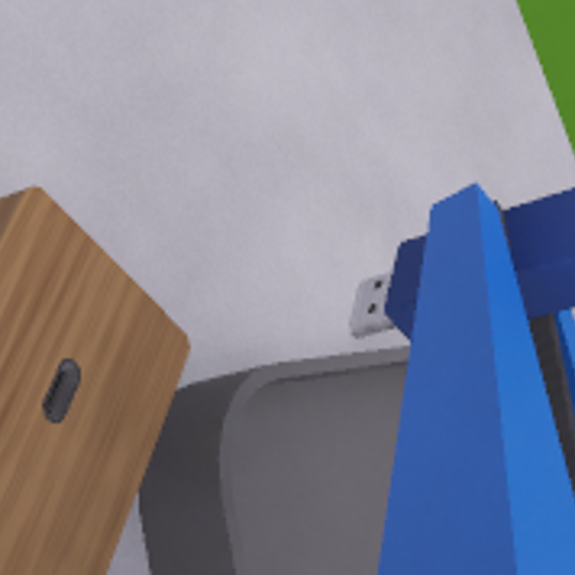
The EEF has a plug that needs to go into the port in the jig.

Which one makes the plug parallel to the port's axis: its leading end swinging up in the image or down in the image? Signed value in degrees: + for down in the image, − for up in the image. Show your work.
Leading end at (358, 309)
20 mm back along its center line: (503, 267)
If it were straight, that would be at (504, 272)
The difference has a component of 4.6 px up in the image
At about 9.04 px/mm, that's 4.6 / 9.04 = 0.5 mm
Its rear end leans asin(0.5 / 20) = 1° that way, so its leading end points down in the image
Final answer: -1

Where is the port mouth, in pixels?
(62, 390)

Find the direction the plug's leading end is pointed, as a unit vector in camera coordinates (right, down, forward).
[-0.77, 0.28, 0.56]

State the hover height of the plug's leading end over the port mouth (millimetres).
50.5 mm

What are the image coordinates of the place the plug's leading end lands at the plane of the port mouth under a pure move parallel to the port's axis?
(62, 385)
